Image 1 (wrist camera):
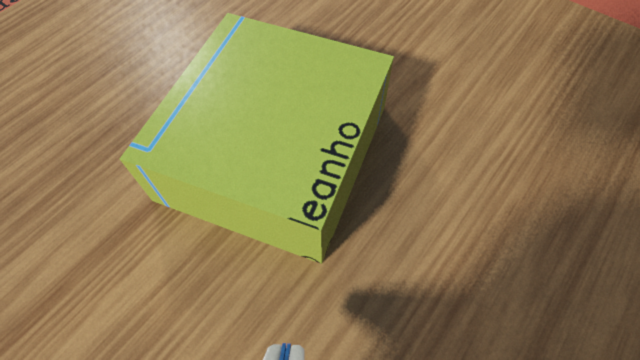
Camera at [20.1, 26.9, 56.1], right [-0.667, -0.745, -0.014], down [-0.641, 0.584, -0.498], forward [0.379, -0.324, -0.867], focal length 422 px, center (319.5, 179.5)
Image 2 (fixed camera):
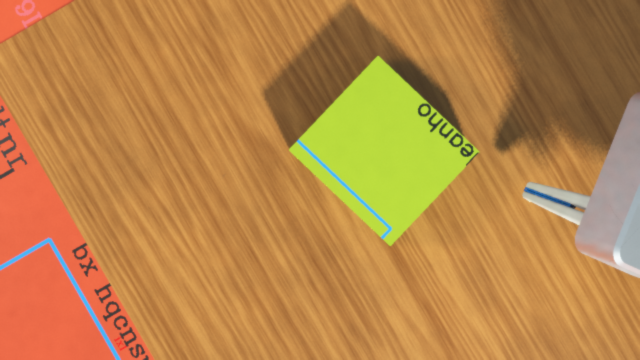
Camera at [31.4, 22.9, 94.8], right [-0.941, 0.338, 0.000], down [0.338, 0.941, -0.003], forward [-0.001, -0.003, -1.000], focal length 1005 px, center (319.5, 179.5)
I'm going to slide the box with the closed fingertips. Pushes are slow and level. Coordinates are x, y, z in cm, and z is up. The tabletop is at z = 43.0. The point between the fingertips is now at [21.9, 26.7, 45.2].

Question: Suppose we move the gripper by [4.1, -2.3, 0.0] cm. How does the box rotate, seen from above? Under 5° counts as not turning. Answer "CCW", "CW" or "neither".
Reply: neither
